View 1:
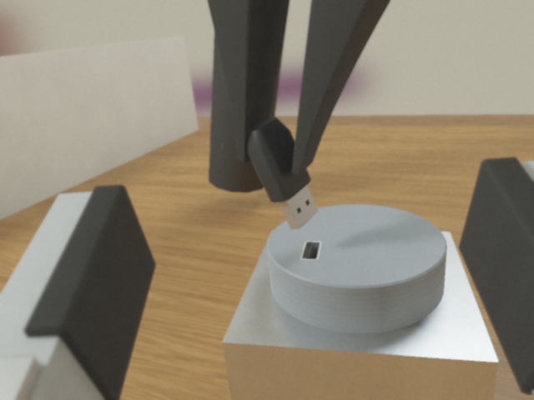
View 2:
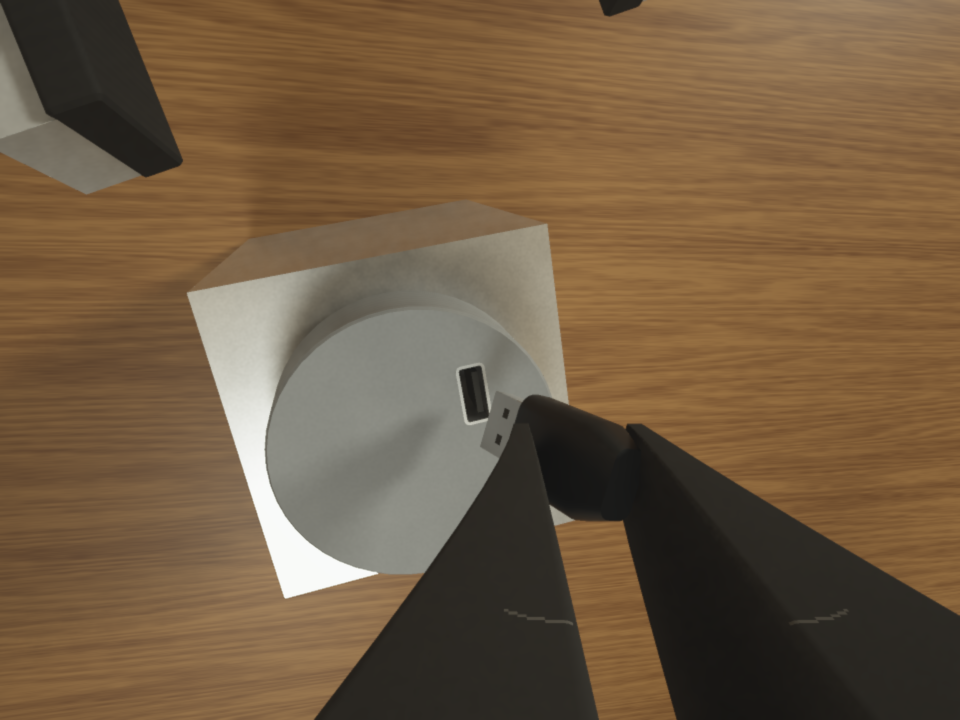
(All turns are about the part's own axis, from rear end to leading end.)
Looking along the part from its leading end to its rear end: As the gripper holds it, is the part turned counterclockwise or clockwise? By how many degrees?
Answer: counterclockwise, 18.4 degrees
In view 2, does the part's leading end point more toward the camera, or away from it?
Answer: away
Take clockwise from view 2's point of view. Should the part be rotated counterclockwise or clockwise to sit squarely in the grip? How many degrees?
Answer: counterclockwise, 18.4 degrees
